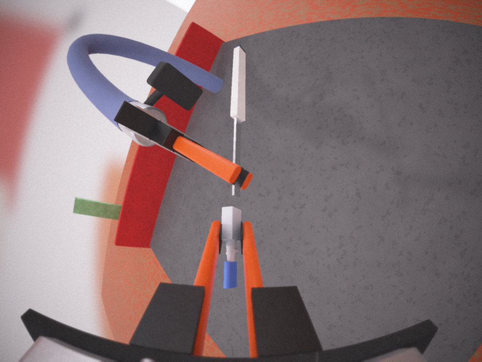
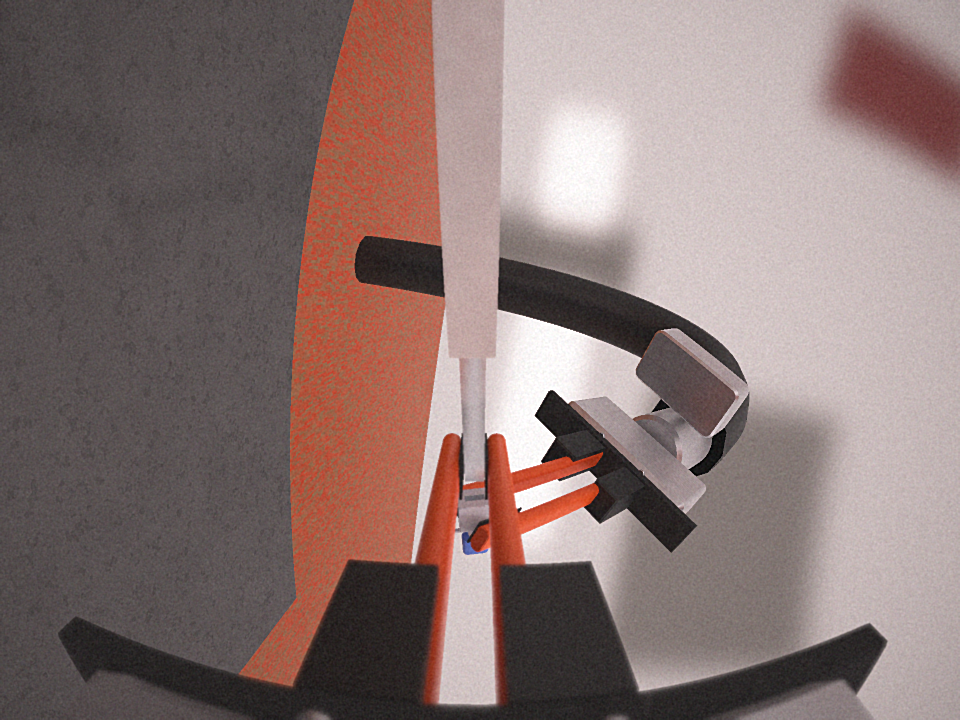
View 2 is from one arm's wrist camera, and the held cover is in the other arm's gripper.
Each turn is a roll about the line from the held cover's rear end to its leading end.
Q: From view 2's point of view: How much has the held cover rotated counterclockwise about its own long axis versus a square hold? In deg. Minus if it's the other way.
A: -28

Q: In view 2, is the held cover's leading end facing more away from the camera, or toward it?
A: Toward
